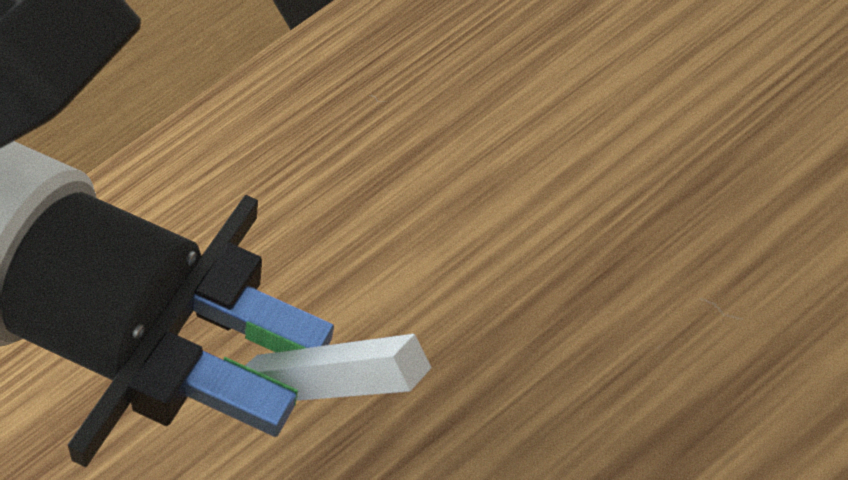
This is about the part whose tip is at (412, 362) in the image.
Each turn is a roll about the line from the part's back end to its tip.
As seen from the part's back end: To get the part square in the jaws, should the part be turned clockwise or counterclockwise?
Clockwise
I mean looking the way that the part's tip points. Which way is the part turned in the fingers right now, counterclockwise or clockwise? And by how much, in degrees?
Counterclockwise, 17°
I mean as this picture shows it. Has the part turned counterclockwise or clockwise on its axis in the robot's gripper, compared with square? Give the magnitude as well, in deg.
Clockwise, 17°
